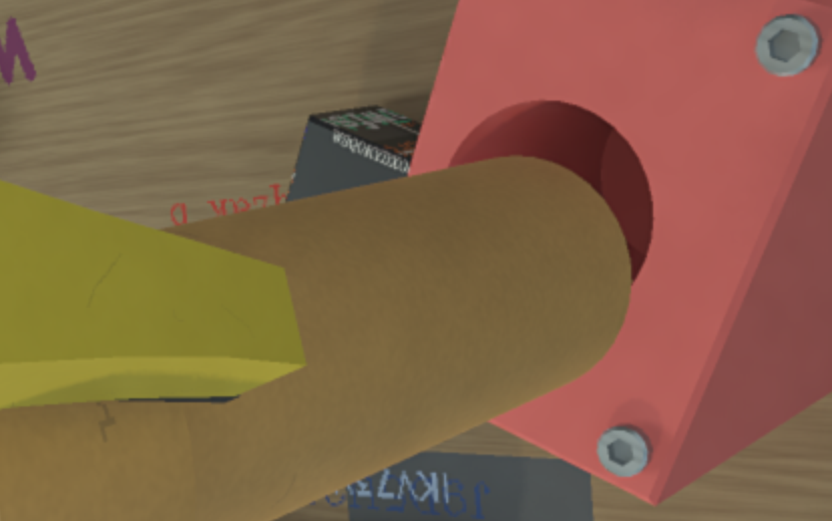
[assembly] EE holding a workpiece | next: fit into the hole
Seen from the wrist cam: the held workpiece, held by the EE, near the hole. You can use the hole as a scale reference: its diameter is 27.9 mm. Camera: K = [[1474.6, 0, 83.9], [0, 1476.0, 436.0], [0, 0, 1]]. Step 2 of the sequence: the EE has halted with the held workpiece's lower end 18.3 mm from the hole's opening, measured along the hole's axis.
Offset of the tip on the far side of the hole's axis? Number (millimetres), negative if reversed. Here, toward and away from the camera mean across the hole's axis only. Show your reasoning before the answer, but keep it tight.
Tip at [523, 273], hole at [540, 216]
Gap along the axis ≈ 18.3 mm
Pushed straight in, it lands at [596, 249]
Its miss has a component of 44.9 px towards the camera
Scale that way ≈ 7.88 px/mm
Offset = 44.9 / 7.88 = 5.7 mm
So: -5.7
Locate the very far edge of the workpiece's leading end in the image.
[439, 297]
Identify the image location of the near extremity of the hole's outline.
[648, 182]
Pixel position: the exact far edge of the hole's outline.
[443, 247]
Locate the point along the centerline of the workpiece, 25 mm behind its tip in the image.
[404, 313]
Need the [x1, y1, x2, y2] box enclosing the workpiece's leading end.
[435, 173, 620, 370]
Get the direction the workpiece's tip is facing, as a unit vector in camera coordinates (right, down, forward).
[0.68, -0.23, 0.69]
